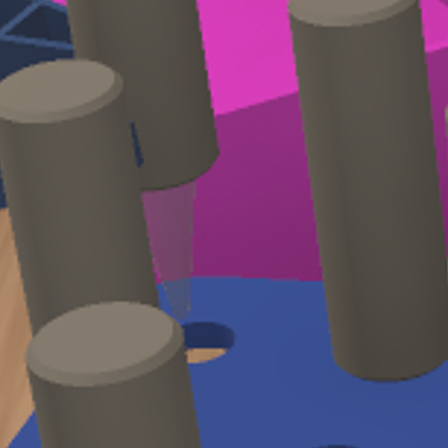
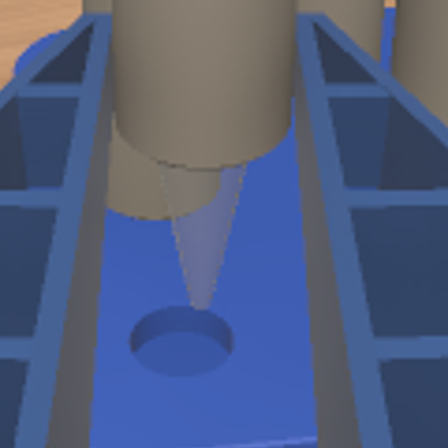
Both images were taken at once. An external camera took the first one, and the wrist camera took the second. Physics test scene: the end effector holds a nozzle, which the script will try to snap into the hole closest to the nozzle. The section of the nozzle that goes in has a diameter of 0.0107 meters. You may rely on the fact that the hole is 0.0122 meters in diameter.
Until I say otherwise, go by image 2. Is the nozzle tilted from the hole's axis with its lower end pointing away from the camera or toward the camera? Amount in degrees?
0°
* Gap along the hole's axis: 5.8 mm
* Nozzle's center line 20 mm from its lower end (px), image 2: (202, 160)
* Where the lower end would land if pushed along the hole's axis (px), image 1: (187, 349)
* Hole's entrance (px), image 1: (194, 342)
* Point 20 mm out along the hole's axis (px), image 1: (175, 221)
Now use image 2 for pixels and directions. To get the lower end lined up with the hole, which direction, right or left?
Left
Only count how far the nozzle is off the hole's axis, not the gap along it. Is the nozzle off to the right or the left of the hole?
It's off to the right.
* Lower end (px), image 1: (182, 315)
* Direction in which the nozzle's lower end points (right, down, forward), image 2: [-0.01, 0.89, 0.46]
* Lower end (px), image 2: (200, 304)
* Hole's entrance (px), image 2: (181, 340)
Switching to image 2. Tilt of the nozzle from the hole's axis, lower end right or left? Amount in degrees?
0°
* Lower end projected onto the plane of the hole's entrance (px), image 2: (200, 340)
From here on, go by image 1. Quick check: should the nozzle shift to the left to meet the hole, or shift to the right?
It should shift to the right.
